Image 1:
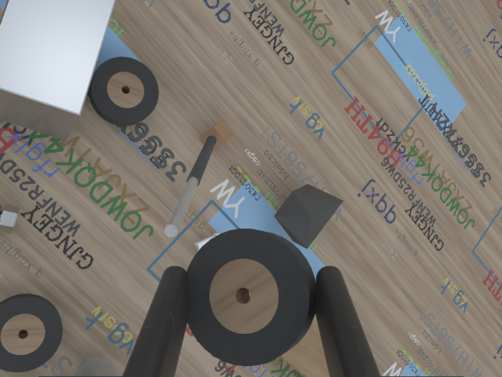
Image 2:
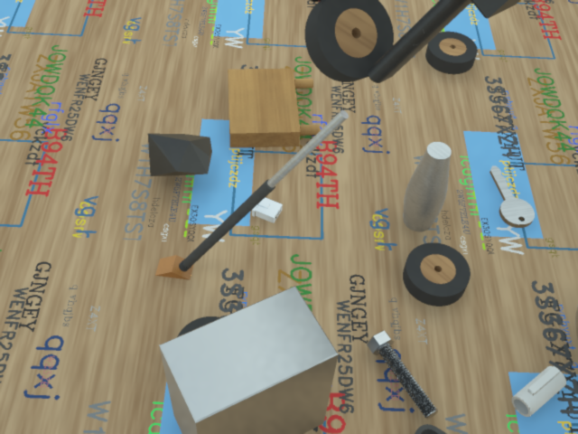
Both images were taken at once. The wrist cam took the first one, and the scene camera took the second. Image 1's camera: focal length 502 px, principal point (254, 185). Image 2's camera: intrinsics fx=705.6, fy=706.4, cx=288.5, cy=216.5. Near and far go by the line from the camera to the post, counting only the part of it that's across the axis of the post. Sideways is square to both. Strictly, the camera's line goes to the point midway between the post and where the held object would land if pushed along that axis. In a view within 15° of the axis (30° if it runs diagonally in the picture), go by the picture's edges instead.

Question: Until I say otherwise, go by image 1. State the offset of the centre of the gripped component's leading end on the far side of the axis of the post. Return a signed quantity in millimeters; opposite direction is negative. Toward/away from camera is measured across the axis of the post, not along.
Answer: 9.8

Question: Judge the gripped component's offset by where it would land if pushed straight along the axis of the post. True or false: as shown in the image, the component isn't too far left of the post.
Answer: True

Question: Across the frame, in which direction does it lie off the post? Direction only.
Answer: right

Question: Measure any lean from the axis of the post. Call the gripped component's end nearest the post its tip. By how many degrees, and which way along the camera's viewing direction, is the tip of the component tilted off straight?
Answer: 20° away from the camera

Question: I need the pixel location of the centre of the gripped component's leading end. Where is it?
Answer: (256, 293)

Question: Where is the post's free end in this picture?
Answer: (171, 230)

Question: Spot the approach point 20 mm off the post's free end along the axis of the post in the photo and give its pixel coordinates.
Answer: (159, 256)

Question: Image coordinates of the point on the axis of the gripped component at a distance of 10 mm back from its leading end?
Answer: (245, 295)

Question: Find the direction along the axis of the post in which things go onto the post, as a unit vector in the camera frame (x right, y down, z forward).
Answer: [0.00, -0.27, 0.96]

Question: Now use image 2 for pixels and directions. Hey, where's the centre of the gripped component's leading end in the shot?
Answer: (342, 39)

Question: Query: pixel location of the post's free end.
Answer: (344, 114)

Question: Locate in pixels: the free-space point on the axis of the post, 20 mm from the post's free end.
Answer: (373, 86)

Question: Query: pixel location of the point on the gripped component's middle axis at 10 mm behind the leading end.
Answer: (354, 34)

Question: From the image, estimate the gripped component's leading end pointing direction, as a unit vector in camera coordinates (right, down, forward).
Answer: [-0.43, 0.00, 0.90]

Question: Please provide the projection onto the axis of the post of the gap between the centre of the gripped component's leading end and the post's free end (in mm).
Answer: 12.5 mm

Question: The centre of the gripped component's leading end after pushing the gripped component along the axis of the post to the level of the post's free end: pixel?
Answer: (325, 57)

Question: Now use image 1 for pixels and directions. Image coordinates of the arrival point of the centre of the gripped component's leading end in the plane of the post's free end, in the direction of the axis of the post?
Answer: (256, 275)
